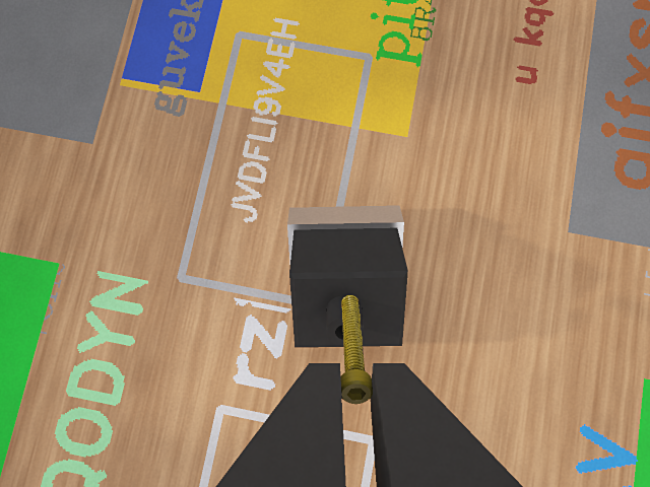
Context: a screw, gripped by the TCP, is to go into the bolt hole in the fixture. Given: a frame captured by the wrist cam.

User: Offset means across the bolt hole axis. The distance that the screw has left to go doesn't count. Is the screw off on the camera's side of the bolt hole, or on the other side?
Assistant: the camera's side

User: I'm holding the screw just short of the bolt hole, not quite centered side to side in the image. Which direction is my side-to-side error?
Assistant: Rightward.
